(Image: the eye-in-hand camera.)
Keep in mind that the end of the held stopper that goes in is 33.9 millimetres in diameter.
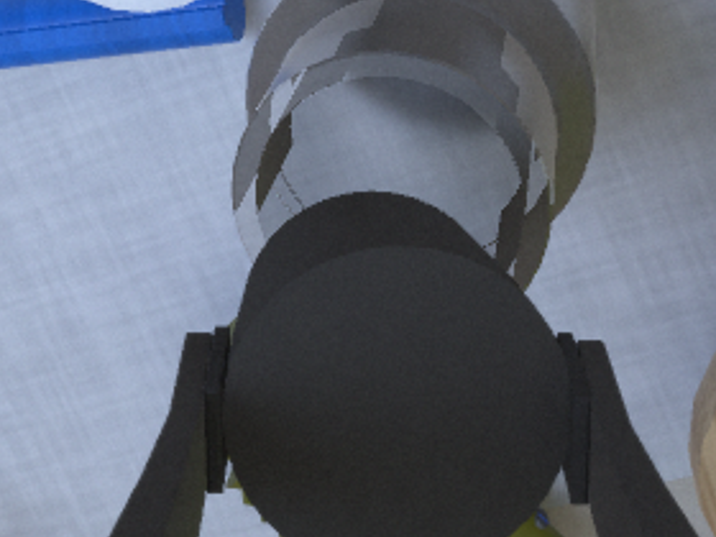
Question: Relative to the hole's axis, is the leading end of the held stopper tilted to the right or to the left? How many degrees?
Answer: 12° left
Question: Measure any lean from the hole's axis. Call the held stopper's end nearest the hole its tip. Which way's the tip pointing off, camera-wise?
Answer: Away from the camera.
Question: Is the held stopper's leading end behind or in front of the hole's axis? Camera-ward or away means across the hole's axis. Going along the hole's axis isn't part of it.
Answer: Behind
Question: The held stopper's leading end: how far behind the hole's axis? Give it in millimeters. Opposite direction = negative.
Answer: 6.2
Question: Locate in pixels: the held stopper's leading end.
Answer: (370, 314)
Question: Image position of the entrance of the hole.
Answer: (387, 204)
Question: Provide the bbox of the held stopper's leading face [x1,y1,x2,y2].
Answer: [242, 192, 498, 434]
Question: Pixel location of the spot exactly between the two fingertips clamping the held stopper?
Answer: (391, 378)
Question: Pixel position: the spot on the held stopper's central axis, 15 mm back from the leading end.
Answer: (384, 368)
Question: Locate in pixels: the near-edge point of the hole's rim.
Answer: (422, 82)
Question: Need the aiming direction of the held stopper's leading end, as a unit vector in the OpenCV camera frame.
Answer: [0.01, -0.16, 0.99]
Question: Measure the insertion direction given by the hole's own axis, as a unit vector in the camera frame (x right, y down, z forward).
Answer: [0.24, -0.24, 0.94]
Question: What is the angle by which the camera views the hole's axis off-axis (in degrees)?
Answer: 24
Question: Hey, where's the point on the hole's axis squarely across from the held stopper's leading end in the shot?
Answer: (368, 265)
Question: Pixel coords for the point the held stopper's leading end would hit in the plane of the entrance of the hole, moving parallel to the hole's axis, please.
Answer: (388, 250)
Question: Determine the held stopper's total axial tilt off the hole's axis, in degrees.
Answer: 15
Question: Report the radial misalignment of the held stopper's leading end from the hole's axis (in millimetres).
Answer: 6.4
